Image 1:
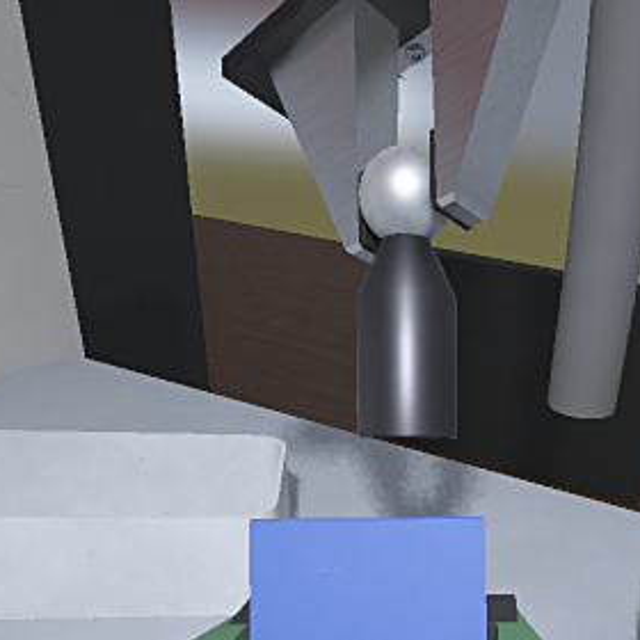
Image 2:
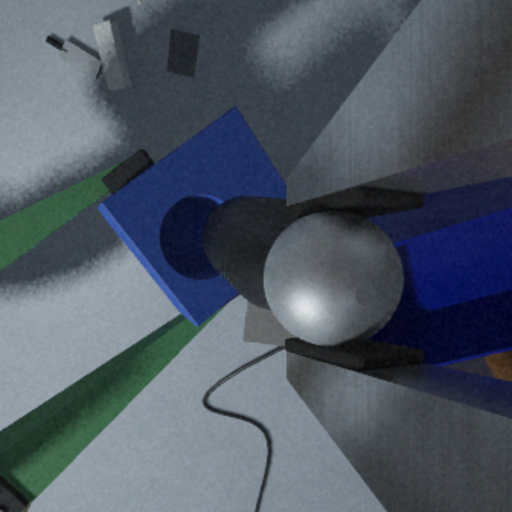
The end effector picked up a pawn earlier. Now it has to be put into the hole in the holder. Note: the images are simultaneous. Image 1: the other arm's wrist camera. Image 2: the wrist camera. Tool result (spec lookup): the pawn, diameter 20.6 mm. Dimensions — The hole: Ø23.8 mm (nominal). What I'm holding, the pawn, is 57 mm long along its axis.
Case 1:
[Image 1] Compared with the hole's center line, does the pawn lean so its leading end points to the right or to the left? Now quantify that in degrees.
0°
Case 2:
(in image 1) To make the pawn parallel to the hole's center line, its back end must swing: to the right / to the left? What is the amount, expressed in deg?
0°
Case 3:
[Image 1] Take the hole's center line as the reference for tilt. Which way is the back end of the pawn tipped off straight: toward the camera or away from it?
The back end is tipped toward the camera.
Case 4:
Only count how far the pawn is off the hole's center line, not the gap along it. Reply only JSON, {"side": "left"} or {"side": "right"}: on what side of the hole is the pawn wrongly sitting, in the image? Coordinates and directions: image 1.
{"side": "right"}
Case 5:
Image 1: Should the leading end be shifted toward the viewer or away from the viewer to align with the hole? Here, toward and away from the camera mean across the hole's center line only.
toward
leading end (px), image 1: [407, 438]
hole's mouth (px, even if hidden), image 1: [388, 521]
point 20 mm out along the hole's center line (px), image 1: [387, 422]
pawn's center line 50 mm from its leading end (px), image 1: [405, 184]
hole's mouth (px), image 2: [201, 237]
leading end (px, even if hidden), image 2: [244, 238]
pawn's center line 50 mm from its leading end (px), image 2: [339, 282]
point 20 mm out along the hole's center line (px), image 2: [224, 238]
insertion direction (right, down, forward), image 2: [-0.32, -0.10, 0.94]
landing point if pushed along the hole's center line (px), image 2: [222, 237]
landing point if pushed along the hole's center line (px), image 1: [408, 521]
